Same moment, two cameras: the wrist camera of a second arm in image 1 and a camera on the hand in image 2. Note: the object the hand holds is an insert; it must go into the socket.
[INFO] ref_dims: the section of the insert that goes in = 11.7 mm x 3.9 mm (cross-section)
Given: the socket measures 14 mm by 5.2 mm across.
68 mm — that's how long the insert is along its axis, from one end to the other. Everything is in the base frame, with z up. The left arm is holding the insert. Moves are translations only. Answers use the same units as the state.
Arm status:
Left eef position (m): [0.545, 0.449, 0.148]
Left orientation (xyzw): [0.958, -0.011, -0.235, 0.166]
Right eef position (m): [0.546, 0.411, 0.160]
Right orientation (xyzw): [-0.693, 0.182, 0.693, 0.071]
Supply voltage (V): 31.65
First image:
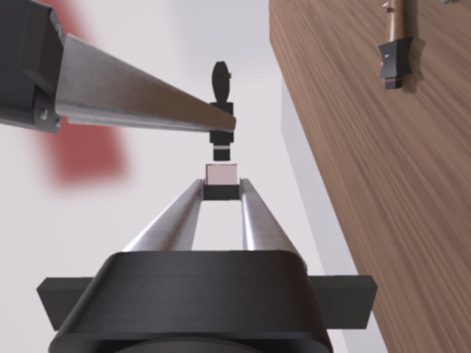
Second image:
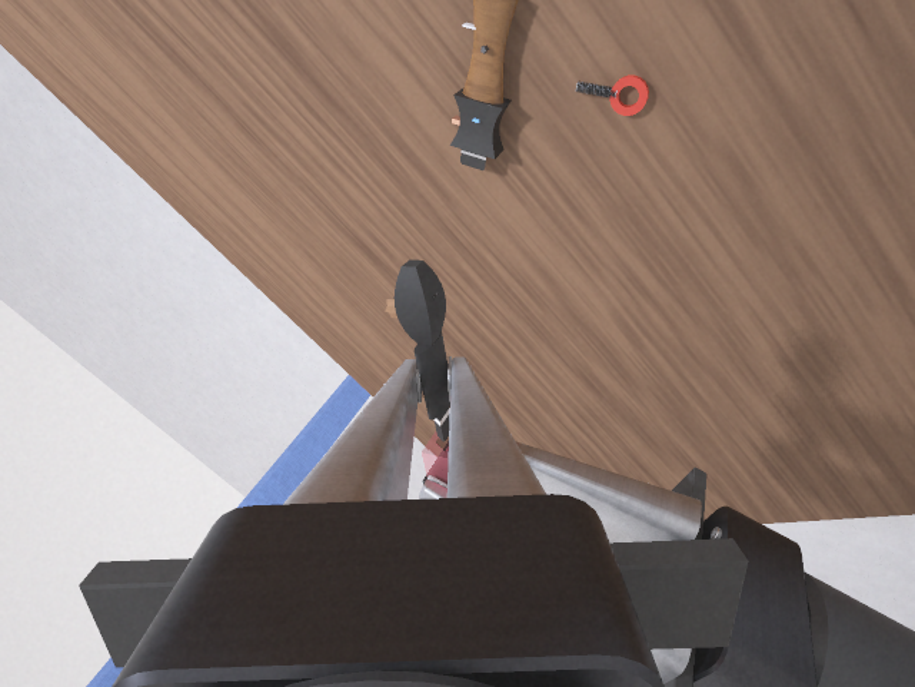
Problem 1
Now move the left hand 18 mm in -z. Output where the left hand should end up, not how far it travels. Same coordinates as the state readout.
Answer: [0.545, 0.449, 0.130]
